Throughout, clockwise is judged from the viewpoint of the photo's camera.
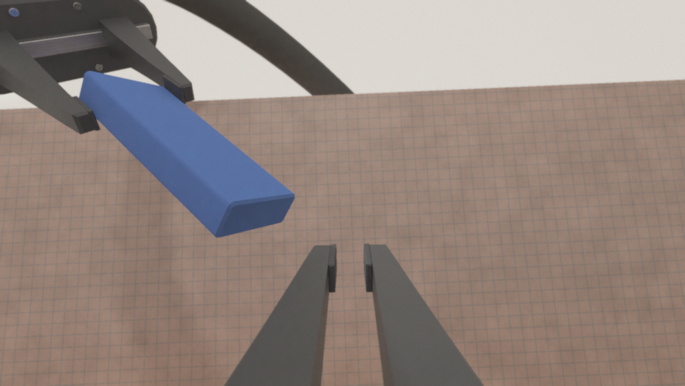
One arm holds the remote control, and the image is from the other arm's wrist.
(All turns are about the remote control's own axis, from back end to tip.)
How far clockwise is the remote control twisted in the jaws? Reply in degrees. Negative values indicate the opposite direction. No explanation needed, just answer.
28

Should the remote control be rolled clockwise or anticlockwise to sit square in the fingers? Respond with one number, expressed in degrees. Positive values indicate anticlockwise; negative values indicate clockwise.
28

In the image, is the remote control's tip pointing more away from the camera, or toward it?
toward
